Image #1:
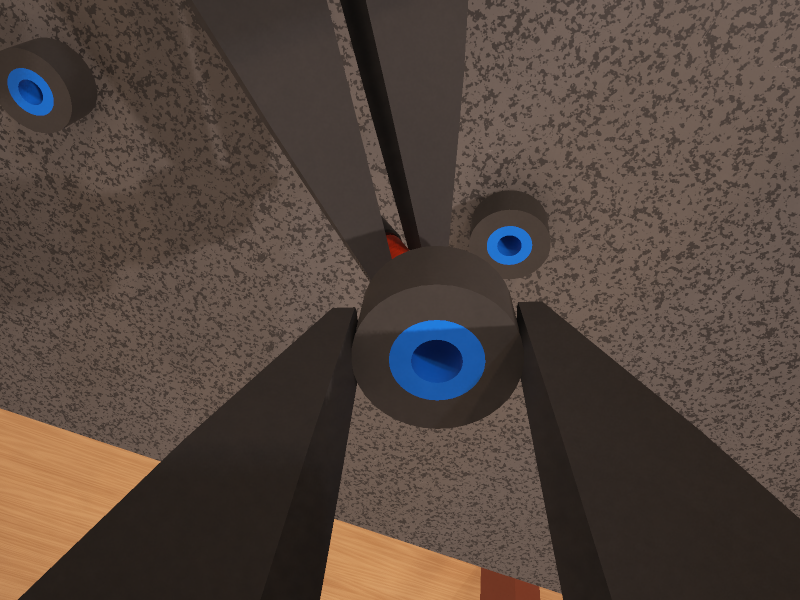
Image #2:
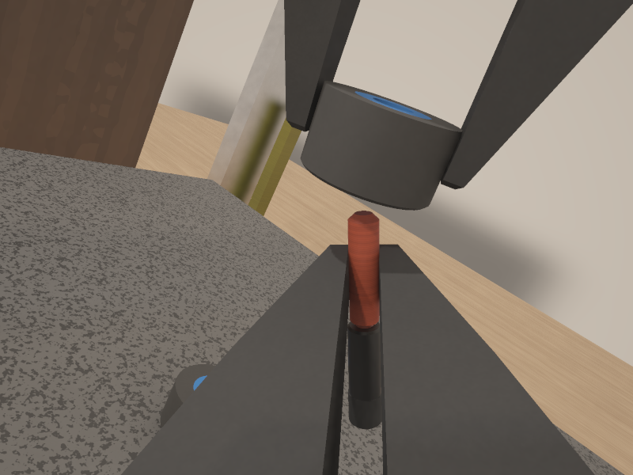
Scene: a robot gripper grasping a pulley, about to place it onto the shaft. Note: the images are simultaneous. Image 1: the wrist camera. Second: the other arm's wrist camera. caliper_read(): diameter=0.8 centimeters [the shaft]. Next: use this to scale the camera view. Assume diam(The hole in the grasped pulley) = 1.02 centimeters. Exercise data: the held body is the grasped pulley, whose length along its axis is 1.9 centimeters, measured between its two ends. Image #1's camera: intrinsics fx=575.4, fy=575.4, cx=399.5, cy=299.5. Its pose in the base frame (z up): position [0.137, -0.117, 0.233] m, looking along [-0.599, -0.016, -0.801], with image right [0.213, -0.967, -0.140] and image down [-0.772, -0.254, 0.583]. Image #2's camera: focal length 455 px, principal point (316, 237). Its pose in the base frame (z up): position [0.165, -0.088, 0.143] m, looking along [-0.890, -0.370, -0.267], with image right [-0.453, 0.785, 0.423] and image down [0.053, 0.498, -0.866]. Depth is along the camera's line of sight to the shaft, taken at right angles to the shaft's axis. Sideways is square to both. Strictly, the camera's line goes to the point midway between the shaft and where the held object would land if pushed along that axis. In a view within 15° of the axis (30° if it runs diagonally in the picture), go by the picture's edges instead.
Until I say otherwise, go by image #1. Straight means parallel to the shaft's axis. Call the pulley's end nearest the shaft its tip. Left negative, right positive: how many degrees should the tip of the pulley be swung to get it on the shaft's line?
-18°

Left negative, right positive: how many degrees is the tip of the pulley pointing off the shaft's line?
18°

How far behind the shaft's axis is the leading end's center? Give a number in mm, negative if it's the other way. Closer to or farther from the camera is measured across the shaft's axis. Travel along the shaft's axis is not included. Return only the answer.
1.6

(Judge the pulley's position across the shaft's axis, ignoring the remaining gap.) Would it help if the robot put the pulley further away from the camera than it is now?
No
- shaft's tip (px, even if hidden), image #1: (425, 292)
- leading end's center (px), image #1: (436, 313)
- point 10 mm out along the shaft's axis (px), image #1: (440, 311)
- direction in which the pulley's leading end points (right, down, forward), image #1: [0.06, -0.47, 0.88]
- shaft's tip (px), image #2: (363, 212)
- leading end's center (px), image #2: (364, 181)
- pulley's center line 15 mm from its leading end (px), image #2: (386, 122)
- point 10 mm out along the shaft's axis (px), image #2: (362, 173)
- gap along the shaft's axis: 7.7 mm
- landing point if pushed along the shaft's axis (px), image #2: (364, 211)
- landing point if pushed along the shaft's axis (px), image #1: (425, 299)

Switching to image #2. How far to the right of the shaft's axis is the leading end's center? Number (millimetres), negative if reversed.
0.3
